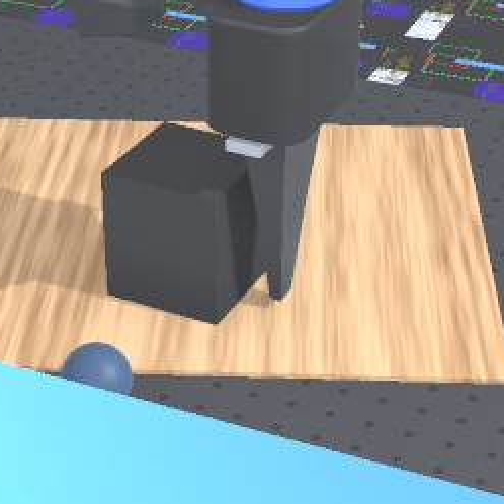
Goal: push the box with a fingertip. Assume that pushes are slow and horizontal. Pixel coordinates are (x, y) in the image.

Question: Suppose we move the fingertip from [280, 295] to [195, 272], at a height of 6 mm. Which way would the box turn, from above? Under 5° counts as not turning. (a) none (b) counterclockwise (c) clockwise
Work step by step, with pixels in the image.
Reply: In the image, it goes mostly left.
The center of mass is at [189, 220]. Projected to the push's height, it's at [190, 271].
The push's line passes through the center of mass.
Pushing left, through the center of mass, slides it with almost no turn.
Answer: a
